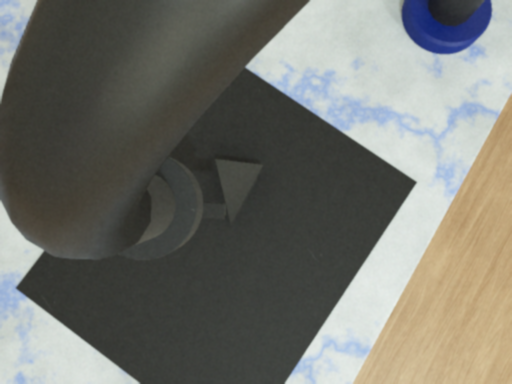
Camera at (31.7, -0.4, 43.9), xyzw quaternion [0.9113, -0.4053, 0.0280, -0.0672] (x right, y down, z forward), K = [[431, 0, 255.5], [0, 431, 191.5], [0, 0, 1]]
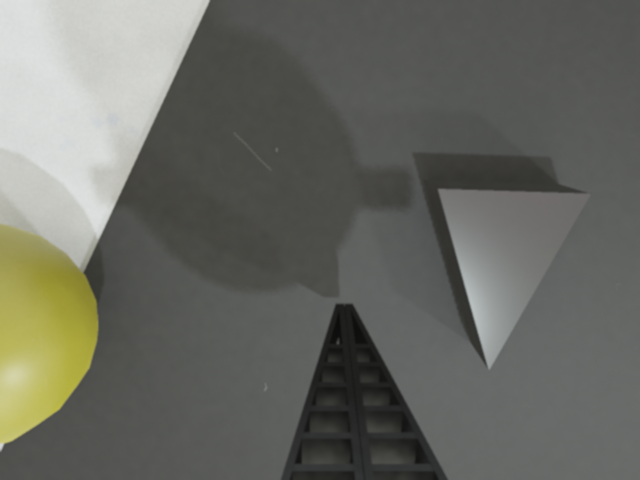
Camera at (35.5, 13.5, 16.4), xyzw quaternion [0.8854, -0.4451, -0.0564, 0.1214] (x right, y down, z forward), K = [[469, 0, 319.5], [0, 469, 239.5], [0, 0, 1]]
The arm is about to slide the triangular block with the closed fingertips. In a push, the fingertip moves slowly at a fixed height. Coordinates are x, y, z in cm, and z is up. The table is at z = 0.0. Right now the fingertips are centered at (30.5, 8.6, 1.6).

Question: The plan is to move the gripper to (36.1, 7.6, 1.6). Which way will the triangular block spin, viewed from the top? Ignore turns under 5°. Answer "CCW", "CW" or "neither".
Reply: CW

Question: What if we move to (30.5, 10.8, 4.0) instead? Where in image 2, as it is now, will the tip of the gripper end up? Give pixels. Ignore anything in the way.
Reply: (287, 311)

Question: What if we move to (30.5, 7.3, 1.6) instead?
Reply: (373, 338)
